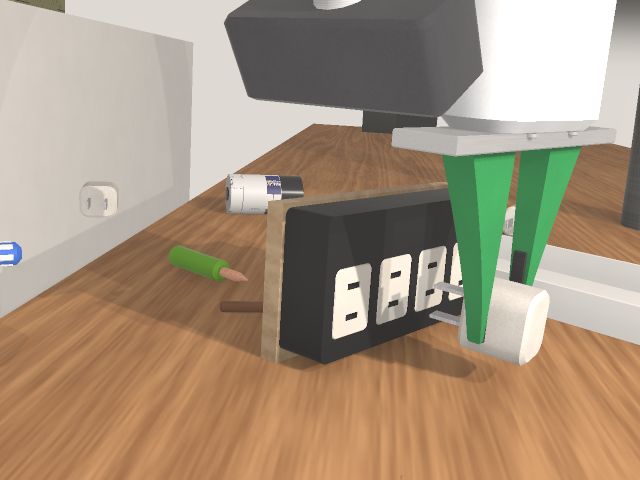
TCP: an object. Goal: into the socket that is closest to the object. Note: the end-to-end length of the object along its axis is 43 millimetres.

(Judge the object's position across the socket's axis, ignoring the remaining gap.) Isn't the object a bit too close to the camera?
No

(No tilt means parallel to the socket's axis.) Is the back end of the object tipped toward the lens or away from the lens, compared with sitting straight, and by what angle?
Away from the lens, 9°
